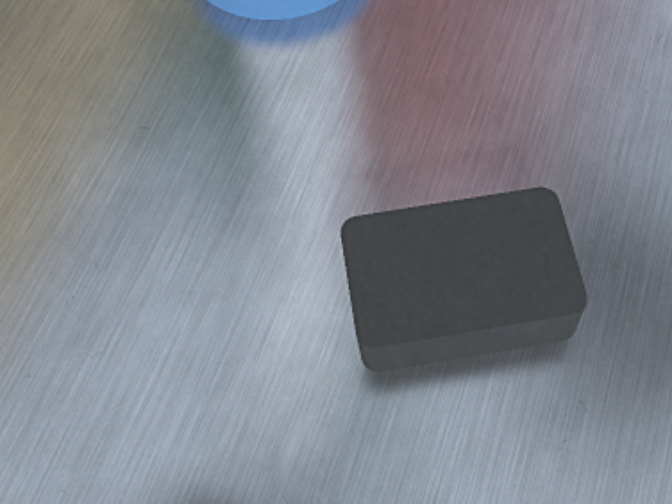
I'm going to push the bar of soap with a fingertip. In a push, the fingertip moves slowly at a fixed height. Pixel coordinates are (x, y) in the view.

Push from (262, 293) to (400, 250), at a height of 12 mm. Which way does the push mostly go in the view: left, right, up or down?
right

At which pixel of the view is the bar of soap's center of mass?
(460, 278)

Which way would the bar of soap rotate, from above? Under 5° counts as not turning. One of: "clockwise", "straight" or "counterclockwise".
clockwise
